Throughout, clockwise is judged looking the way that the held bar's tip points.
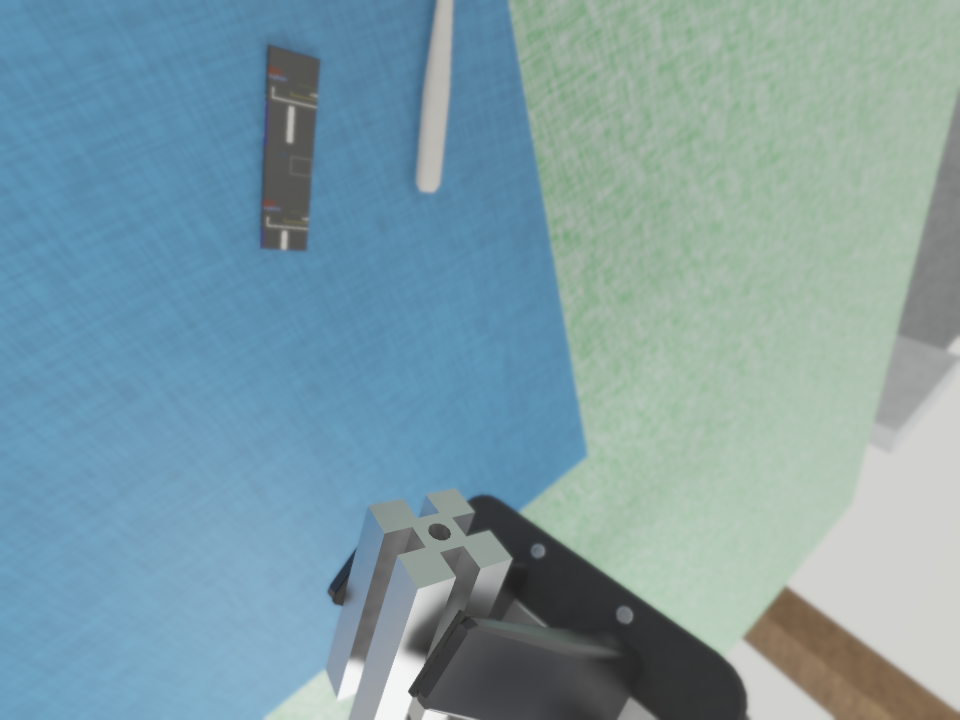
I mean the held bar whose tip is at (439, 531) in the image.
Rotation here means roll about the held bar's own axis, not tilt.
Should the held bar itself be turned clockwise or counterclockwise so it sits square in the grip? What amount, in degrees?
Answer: 10 deg clockwise
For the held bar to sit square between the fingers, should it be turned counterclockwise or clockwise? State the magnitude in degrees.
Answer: 10 deg clockwise
